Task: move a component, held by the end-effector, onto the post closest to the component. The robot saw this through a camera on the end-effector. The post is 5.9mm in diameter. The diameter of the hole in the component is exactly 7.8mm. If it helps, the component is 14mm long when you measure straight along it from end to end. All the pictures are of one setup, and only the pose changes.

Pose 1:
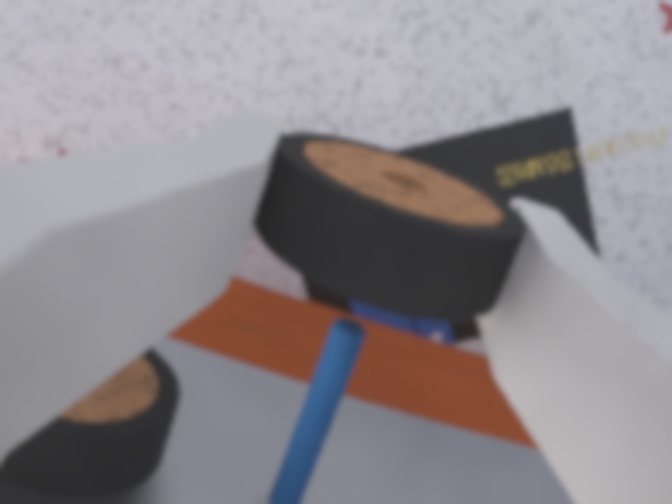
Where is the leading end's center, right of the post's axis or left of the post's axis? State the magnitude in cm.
0.00 cm
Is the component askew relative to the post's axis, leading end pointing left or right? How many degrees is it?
0.0°
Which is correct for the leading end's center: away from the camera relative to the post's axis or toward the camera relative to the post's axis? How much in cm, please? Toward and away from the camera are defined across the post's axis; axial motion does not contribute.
0.00 cm
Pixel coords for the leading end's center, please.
[375, 260]

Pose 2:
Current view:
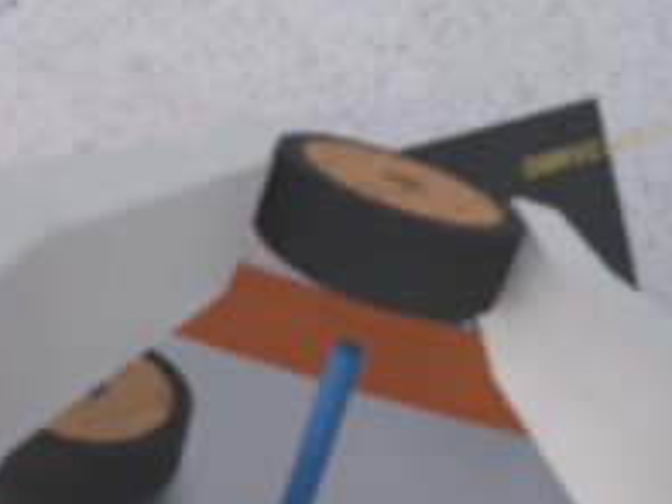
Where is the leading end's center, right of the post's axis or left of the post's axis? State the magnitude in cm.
Left, 0.04 cm
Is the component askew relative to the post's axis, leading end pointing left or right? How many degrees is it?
Left, 2.2°
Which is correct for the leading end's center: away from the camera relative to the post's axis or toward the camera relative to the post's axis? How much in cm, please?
Toward, 0.08 cm
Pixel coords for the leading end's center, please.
[375, 260]

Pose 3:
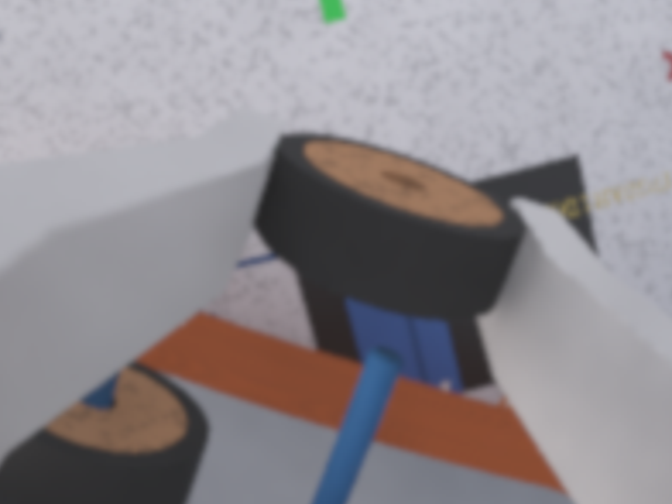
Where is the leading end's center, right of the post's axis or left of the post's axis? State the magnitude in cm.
Left, 0.72 cm
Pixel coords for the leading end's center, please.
[375, 260]
